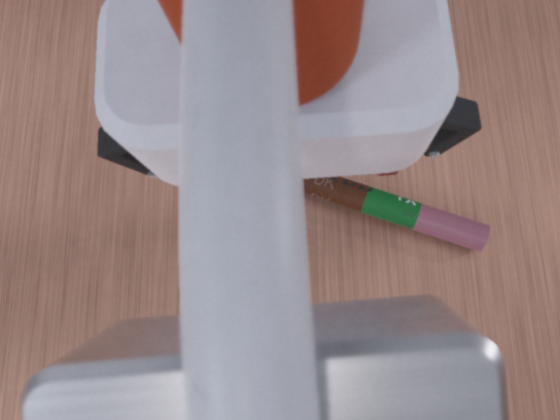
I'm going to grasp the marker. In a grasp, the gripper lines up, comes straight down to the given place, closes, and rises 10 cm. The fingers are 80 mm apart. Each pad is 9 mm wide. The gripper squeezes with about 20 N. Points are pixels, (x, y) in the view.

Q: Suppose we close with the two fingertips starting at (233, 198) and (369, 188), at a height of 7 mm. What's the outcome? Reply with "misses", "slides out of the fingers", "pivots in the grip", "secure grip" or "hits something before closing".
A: hits something before closing
